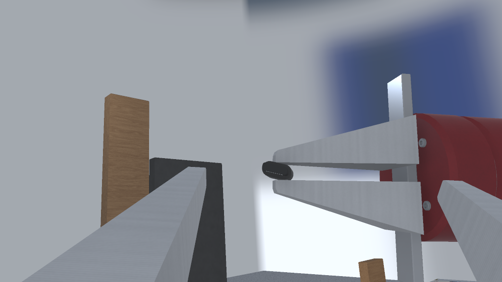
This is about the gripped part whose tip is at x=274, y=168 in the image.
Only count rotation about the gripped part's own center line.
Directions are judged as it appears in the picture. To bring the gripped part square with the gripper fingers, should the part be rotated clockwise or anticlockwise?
Anticlockwise

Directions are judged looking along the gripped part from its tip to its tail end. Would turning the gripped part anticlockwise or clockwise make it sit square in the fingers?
Anticlockwise
